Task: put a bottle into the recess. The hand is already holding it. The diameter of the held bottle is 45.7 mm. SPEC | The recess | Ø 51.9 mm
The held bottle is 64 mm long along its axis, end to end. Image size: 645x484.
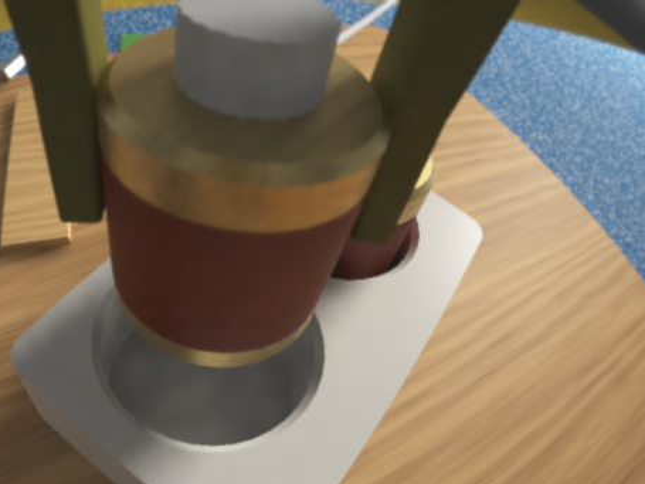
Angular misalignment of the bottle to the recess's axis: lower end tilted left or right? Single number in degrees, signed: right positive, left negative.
0
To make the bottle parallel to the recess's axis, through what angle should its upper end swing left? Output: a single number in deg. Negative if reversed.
0
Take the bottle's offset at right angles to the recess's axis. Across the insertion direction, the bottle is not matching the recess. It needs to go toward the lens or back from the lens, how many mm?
Toward the lens, 8 mm.
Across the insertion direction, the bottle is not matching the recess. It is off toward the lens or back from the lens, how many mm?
Back from the lens, 8 mm.
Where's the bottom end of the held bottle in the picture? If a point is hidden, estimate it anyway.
(215, 281)
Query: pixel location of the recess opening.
(210, 337)
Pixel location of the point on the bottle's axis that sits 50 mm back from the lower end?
(246, 89)
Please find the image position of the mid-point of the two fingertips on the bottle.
(227, 203)
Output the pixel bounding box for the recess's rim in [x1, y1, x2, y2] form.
[100, 253, 316, 443]
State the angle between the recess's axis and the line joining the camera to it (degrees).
31°
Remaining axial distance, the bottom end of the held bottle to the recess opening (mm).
11 mm
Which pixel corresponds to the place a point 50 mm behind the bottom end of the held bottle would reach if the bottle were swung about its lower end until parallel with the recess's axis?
(246, 89)
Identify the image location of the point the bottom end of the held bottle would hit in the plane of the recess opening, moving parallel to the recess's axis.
(211, 308)
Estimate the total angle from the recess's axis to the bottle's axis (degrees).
0°
